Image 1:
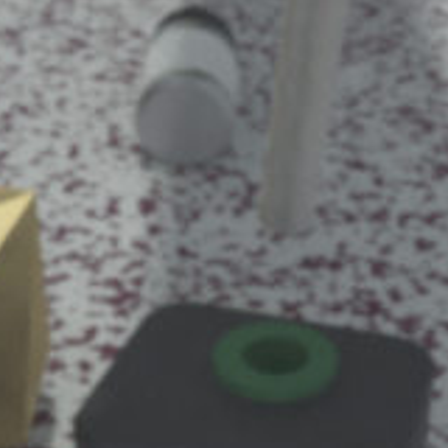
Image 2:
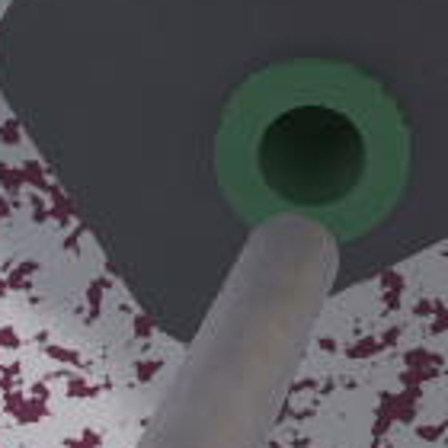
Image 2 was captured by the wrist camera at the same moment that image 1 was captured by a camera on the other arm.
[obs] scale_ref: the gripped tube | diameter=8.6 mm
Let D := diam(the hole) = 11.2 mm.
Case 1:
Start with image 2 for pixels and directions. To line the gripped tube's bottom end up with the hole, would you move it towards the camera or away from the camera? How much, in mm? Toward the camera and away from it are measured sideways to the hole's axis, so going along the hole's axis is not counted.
0 mm
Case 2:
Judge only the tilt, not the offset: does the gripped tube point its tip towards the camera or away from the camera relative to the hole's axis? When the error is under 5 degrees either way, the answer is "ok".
ok
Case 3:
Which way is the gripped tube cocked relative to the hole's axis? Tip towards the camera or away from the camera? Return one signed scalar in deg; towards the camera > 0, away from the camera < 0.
-1
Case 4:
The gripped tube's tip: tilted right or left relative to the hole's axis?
right
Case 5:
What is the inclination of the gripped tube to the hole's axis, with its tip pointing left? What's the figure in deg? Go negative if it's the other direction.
-9
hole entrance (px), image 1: x=275, y=355
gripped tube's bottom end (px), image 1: x=285, y=218
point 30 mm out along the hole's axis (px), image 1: x=279, y=189
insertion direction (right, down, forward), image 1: [-0.06, 0.84, 0.53]
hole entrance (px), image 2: x=312, y=156
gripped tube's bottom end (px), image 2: x=292, y=257
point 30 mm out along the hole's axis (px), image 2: x=306, y=276
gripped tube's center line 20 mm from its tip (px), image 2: x=248, y=349
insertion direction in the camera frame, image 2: [0.01, -0.39, 0.92]
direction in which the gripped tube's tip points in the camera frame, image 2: [0.16, -0.36, 0.92]
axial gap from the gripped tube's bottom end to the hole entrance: 26 mm
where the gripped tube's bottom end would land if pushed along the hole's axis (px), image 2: x=298, y=157
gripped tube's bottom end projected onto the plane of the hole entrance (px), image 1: x=281, y=358
